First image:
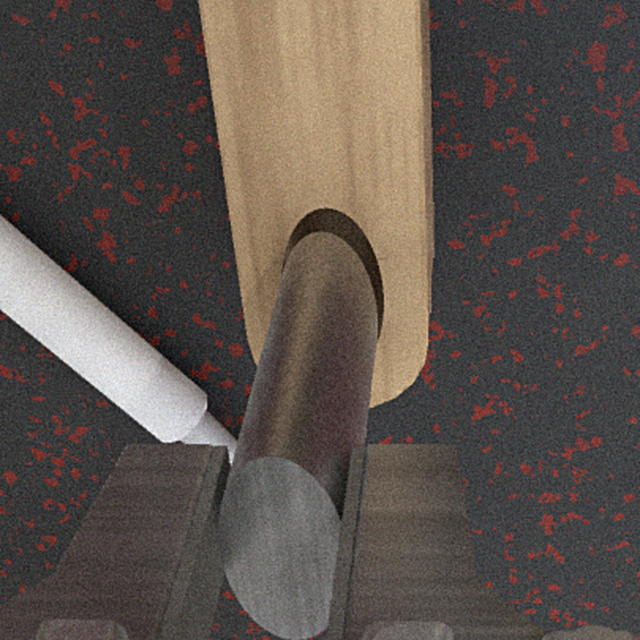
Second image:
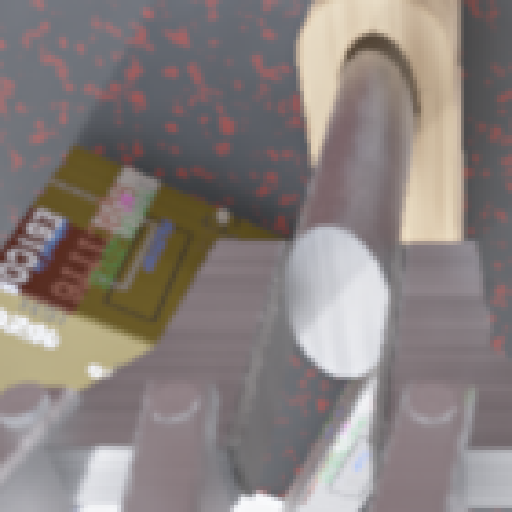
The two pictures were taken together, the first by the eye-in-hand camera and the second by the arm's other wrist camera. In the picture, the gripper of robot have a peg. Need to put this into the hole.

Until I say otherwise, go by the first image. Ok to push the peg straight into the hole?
Yes. It's lined up and straight, so slide it straight in.
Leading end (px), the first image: [329, 318]
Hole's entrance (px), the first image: [333, 296]
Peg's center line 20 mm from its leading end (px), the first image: [310, 413]
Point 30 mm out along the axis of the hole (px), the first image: [305, 439]
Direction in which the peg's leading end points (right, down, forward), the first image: [0.01, -0.61, 0.79]
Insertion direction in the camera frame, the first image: [0.01, -0.61, 0.79]
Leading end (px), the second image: [375, 120]
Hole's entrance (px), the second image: [378, 103]
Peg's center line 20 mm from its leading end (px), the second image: [360, 196]
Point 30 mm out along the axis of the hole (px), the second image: [356, 216]
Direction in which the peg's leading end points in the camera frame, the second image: [0.01, -0.61, 0.79]
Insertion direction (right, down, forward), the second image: [0.01, -0.61, 0.79]
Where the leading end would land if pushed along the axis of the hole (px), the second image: [379, 103]
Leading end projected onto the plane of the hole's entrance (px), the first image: [333, 296]
